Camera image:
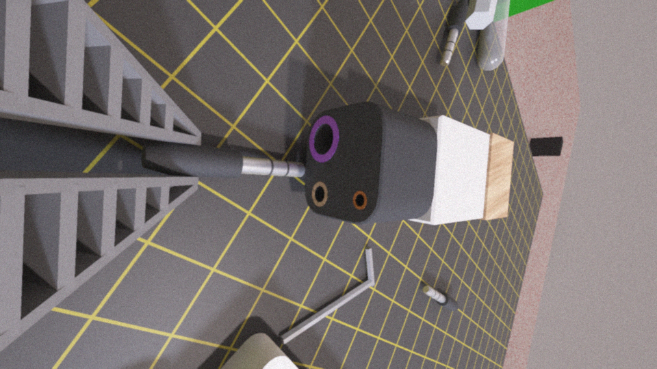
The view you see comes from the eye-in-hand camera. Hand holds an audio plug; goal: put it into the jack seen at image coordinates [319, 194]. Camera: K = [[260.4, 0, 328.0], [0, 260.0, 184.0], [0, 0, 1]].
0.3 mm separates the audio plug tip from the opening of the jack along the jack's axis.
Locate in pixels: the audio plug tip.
(301, 170)
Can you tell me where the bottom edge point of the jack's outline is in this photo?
(319, 202)
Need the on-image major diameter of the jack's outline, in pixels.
16
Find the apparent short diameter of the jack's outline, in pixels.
10
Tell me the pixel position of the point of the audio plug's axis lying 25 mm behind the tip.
(249, 165)
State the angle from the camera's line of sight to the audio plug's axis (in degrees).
51.6
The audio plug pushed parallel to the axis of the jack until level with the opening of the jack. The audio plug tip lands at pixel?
(302, 170)
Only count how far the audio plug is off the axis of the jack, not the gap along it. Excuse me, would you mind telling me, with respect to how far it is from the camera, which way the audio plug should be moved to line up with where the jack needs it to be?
Nearer the camera
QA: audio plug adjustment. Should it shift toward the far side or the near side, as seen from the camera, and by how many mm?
Near side, 13 mm
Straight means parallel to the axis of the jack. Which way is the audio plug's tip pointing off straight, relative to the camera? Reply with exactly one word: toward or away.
away
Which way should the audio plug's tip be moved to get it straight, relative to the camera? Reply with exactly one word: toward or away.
toward
